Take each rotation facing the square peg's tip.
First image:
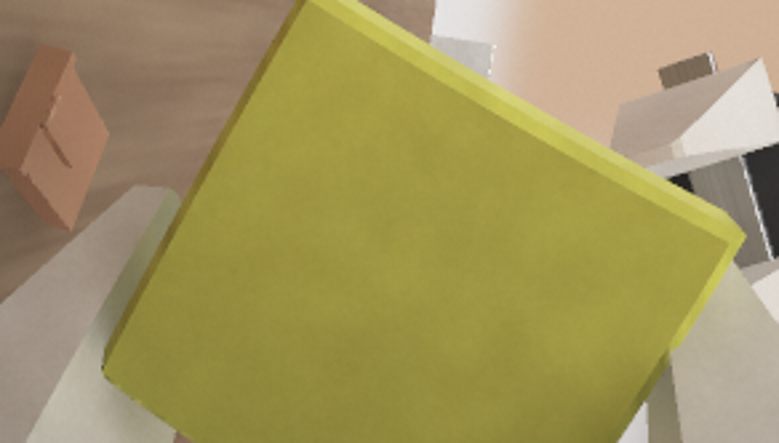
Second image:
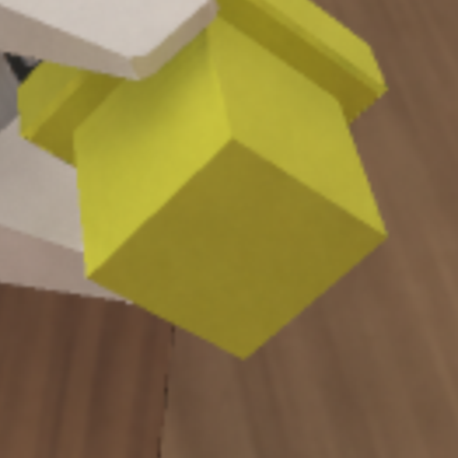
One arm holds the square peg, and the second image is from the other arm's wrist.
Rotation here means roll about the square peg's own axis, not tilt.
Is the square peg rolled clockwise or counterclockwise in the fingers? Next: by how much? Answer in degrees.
30° counterclockwise
